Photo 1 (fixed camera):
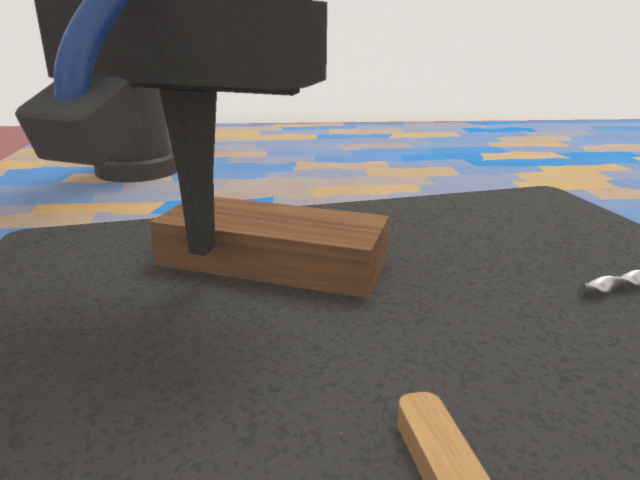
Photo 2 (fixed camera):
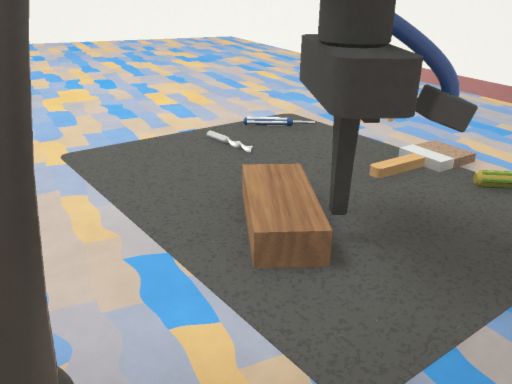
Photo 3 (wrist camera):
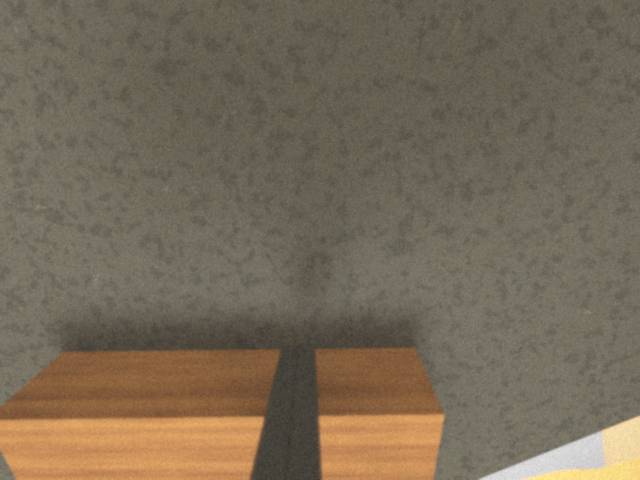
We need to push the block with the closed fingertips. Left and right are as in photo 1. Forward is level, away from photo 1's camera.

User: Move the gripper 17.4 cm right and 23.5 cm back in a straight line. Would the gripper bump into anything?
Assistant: No
